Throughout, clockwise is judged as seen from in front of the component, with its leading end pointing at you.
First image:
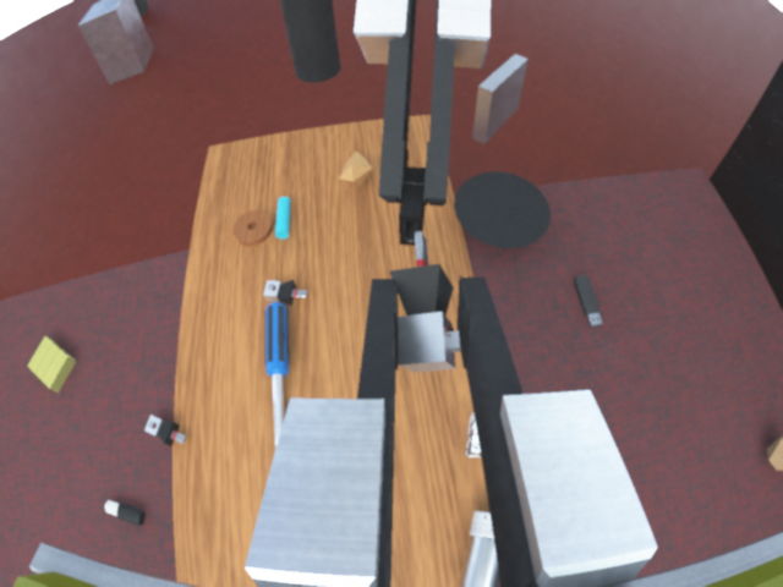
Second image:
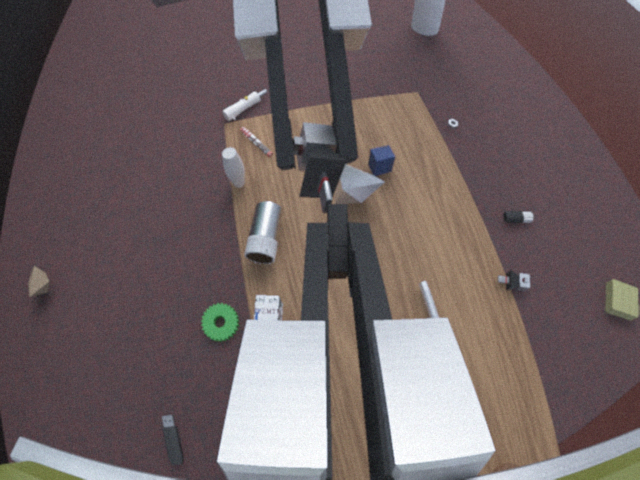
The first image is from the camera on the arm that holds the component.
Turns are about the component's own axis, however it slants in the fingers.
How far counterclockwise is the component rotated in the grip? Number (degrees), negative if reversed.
-16
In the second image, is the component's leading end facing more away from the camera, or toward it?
toward
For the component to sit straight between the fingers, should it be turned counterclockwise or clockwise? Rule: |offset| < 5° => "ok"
counterclockwise
